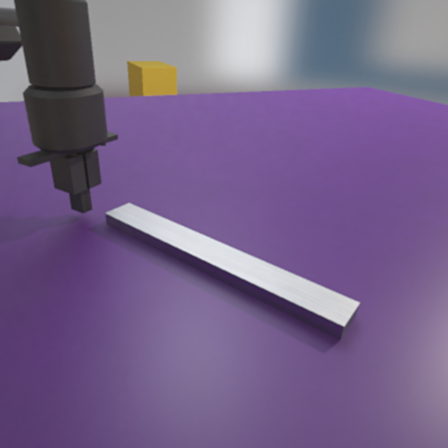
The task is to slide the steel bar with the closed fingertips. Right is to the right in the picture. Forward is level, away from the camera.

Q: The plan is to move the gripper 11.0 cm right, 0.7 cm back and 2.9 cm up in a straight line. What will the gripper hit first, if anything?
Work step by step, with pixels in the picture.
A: Path of the gripper's tip: (81, 209) to (193, 189)
Height above the table: 0.7 cm to 3.7 cm
Nothing is in the way.
Answer: Nothing
